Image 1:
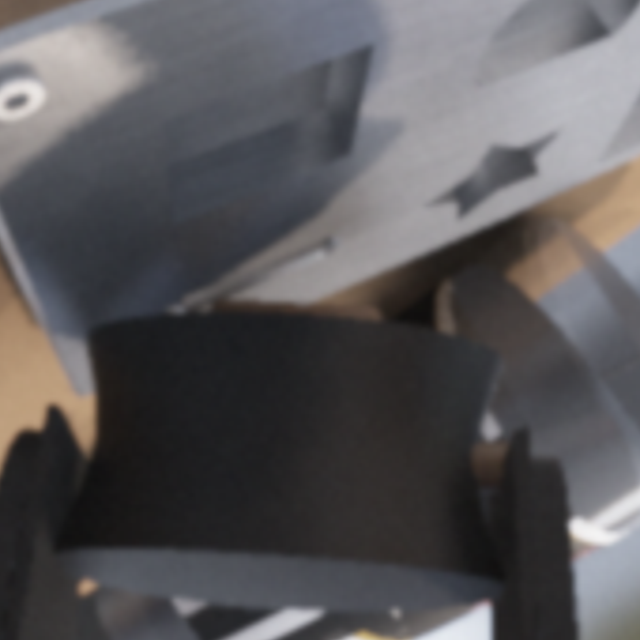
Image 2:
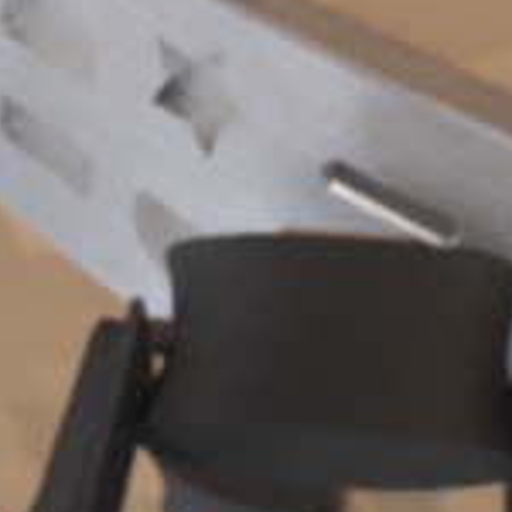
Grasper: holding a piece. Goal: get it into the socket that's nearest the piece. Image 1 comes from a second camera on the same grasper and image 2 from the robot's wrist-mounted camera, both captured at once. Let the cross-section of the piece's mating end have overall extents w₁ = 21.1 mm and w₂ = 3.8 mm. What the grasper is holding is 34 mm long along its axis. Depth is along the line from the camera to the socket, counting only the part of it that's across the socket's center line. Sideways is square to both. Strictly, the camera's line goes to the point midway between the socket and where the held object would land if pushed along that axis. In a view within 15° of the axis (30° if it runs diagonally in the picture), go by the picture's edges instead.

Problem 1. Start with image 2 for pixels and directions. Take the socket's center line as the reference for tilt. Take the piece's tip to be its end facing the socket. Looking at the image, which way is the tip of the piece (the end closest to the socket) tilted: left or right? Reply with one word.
left
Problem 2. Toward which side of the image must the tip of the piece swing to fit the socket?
Right
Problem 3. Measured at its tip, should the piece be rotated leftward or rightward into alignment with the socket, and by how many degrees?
Rightward, 32°
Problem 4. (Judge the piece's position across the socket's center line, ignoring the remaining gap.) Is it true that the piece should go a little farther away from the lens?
No
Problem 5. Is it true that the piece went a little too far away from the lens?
Yes
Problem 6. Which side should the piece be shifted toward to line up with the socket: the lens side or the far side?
the lens side
